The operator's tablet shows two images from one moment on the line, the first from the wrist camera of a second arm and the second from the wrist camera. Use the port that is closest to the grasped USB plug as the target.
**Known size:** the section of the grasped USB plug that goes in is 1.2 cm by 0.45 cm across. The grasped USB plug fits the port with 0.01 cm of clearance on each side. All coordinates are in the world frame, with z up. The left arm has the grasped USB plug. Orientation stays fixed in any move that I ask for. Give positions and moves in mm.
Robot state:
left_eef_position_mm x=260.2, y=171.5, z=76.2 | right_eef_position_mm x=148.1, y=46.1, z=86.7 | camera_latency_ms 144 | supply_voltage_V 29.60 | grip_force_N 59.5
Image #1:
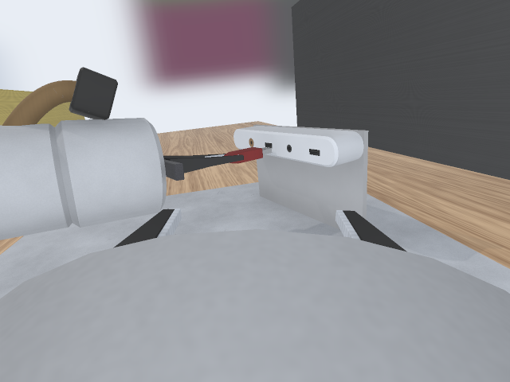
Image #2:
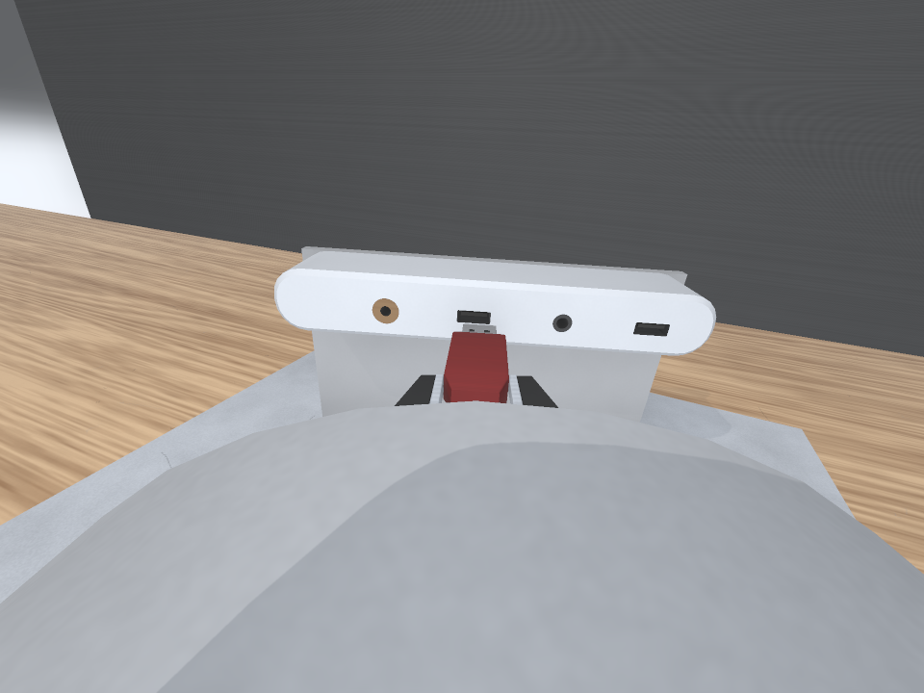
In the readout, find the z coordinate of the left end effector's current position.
76.2 mm

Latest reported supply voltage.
29.60 V
